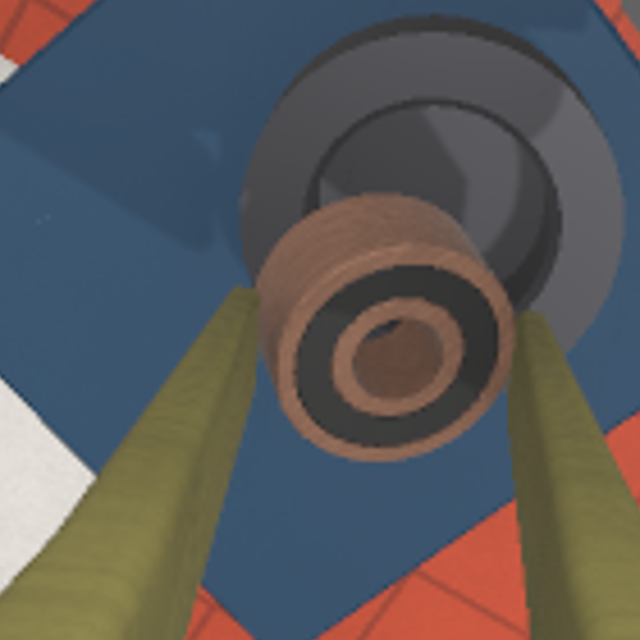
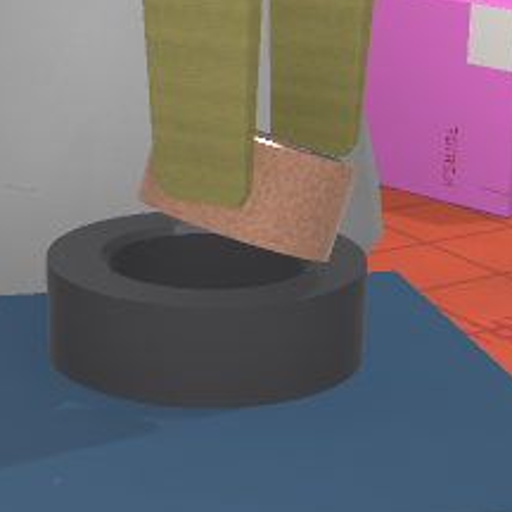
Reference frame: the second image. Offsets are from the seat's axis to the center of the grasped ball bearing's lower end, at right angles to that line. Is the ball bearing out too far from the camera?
No
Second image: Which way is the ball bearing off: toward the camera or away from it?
Toward the camera, 8.4 mm.
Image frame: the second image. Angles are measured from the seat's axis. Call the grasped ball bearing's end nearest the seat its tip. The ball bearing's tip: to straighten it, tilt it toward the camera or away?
Away, by 11°.
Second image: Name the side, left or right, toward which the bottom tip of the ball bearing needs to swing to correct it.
right
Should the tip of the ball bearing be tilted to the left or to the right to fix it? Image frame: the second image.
The tip should be tilted to the right.
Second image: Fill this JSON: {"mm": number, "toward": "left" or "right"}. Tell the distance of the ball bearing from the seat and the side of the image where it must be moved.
{"mm": 3.0, "toward": "left"}
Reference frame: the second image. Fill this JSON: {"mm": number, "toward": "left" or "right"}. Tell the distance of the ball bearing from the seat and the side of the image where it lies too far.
{"mm": 3.0, "toward": "right"}
